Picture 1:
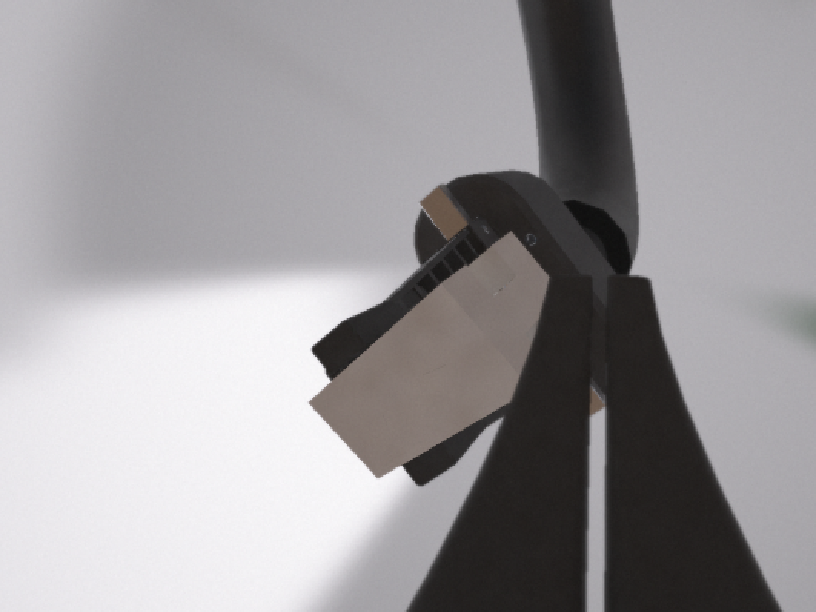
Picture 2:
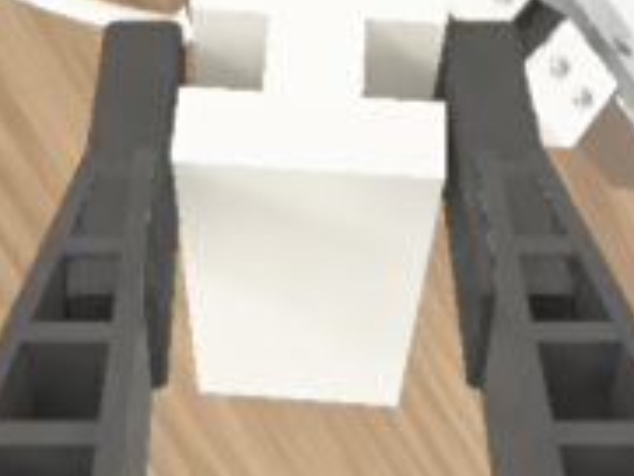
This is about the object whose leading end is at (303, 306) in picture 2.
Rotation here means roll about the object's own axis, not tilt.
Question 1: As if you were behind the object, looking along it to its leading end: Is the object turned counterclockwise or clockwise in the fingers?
clockwise

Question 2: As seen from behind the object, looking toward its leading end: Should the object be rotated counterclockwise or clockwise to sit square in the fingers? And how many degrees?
counterclockwise, 4°

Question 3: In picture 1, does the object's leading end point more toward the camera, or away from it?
toward
